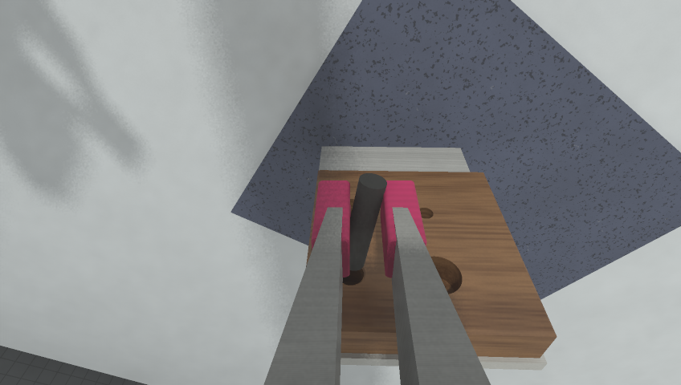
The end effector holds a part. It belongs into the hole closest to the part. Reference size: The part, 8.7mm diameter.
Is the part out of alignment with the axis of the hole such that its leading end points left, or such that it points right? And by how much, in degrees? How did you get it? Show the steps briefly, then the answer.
Leading end at (352, 261)
30 mm back along its center line: (369, 195)
If it were straight, that would be at (354, 200)
The difference has a component of 15.5 px right
At about 3.23 px/mm, that's 15.5 / 3.23 = 4.8 mm
Its rear end leans asin(4.8 / 30) = 9° that way, so its leading end points left
So: left, 9°
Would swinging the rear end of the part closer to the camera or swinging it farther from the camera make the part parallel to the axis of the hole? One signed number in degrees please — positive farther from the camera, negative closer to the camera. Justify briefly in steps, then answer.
If it were straight, the part would be seen about 38° from end-on
It's seen about 45° from end-on
Its rear end leans 45 - 38 = 7° farther from the camera, so its leading end points closer to the camera
So: -7
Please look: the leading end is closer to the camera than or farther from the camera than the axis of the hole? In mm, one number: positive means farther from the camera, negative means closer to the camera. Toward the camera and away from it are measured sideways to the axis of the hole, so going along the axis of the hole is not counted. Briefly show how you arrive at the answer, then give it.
Leading end at (352, 261), hole at (350, 272)
Gap along the axis ≈ 8.0 mm
Pushed straight in, it lands at (352, 274)
Its miss has a component of 2.0 px closer to the camera
Scale that way ≈ 2.19 px/mm
Offset = 2.0 / 2.19 = 0.9 mm
So: -0.9
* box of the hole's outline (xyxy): [337, 262, 363, 284]
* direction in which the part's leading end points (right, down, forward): [-0.16, 0.81, 0.57]
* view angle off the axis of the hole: 36°
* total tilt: 11°
